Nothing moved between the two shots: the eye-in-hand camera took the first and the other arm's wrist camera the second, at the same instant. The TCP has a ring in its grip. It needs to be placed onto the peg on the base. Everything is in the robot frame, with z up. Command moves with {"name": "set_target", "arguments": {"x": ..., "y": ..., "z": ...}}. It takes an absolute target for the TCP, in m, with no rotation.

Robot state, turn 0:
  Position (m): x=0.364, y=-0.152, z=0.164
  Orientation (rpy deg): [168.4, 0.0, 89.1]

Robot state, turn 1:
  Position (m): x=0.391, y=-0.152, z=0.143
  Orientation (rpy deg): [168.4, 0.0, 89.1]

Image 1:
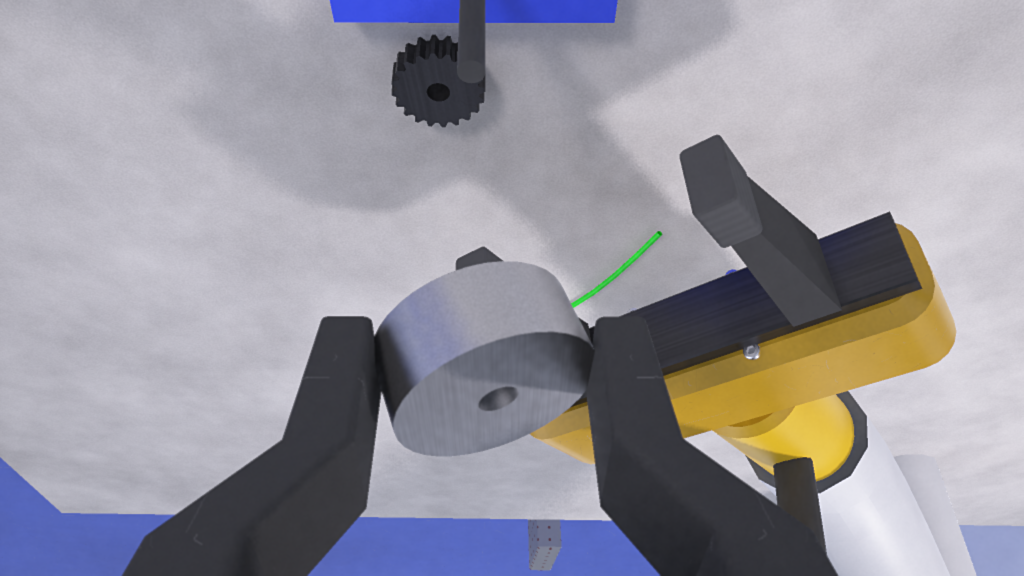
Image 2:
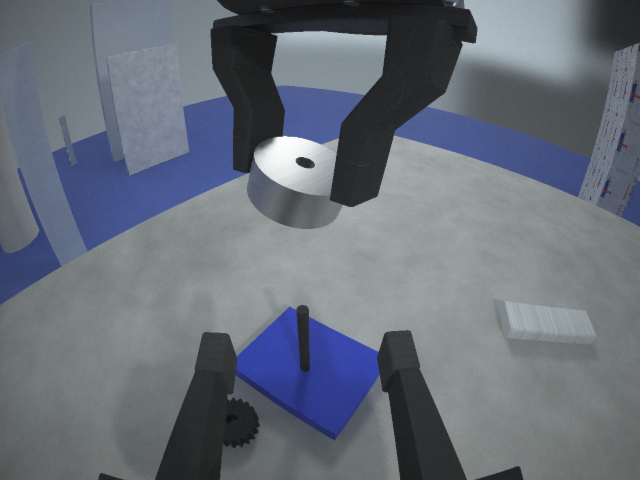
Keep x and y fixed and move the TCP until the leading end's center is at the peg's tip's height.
{"name": "set_target", "arguments": {"x": 0.391, "y": -0.152, "z": 0.076}}
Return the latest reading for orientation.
[168.4, 0.0, 89.1]
